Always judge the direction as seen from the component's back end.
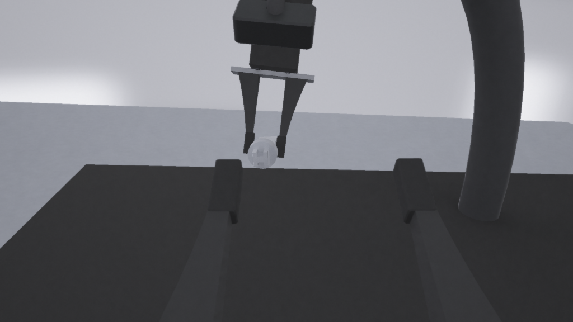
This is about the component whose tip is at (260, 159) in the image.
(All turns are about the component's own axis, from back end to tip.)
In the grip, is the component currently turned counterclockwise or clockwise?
Clockwise
